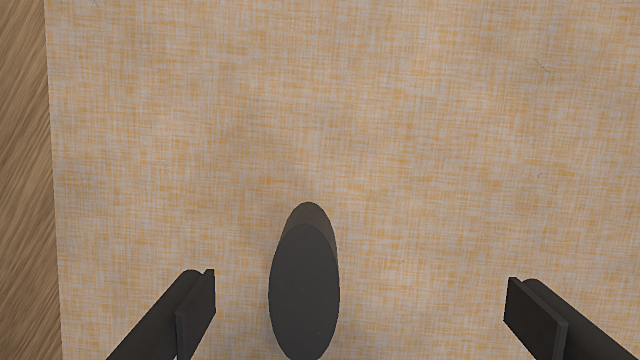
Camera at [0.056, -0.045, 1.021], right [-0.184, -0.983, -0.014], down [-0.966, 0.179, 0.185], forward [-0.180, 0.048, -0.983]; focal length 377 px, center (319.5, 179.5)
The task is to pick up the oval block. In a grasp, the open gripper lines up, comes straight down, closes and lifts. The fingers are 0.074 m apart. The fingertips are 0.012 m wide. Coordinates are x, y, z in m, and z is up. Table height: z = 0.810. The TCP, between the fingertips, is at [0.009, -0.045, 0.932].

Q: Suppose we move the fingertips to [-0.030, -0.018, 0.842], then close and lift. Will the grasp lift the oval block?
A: Yes.

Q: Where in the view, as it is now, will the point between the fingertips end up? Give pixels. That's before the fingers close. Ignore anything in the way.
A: [303, 288]
